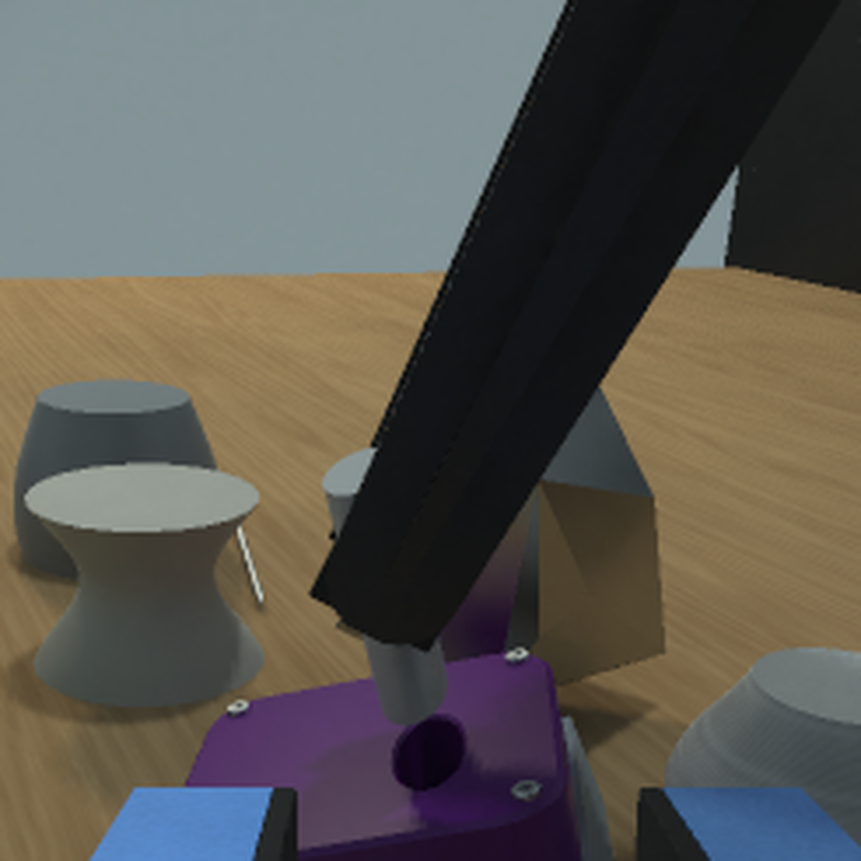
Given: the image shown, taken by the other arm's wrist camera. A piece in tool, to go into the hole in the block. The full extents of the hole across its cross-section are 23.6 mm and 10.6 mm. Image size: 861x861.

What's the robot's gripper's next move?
It's lined up and straight, so push it straight in.
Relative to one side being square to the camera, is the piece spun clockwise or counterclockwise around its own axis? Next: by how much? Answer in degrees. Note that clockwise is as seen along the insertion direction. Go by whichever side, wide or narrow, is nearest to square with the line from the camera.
8.5° clockwise
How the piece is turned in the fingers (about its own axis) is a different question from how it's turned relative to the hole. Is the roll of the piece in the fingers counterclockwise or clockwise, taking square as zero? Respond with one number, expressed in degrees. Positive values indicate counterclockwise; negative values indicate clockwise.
0.0
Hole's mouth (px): [429, 749]
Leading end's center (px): [414, 690]
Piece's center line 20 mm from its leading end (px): [383, 565]
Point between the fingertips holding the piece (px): [375, 592]
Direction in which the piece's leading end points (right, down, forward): [0.23, 0.88, 0.41]
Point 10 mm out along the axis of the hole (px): [414, 691]
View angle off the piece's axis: 66.0°
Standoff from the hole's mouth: 10 mm
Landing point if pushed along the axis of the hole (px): [429, 749]
